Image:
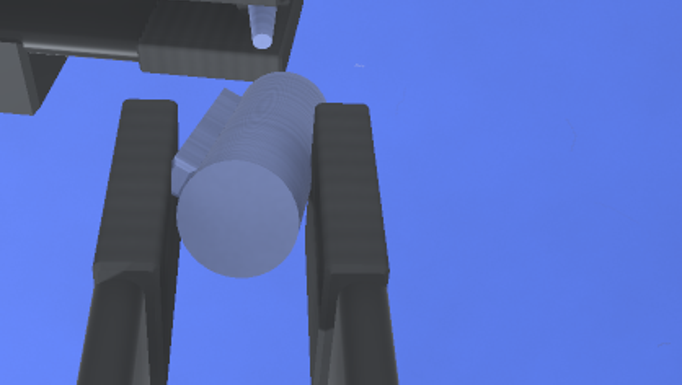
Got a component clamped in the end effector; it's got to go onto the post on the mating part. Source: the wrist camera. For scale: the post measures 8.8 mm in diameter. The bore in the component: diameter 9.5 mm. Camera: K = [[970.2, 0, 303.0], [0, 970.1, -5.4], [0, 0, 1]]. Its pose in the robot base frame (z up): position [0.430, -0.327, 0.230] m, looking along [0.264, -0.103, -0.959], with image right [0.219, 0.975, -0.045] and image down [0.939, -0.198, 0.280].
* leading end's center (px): [283, 115]
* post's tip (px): [262, 41]
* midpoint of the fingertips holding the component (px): [244, 171]
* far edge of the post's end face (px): [262, 49]
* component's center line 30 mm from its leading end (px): [244, 204]
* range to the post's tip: 13.3 cm
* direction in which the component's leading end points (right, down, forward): [0.11, -0.17, 0.98]
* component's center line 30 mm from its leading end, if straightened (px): [288, 314]
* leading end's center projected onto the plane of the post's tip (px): [282, 54]
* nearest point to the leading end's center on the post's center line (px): [261, 101]
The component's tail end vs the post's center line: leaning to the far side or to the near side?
near side
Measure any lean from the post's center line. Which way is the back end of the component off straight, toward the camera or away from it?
Toward the camera, by 26°.
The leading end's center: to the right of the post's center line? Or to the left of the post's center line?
right
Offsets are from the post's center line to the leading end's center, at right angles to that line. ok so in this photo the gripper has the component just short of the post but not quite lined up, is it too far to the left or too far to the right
too far to the right
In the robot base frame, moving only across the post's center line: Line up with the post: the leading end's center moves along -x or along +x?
-x
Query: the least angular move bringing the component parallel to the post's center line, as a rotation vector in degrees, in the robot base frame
[-2, 27, 1]
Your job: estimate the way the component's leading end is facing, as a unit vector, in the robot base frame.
[0.13, 0.04, -0.99]
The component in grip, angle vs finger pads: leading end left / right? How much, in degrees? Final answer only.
right, 9°
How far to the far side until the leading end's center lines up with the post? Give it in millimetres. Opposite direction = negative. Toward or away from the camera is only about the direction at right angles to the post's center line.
-2.3
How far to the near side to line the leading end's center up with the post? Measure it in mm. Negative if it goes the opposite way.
2.3
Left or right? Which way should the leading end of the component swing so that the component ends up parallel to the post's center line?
left
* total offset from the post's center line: 3.6 mm
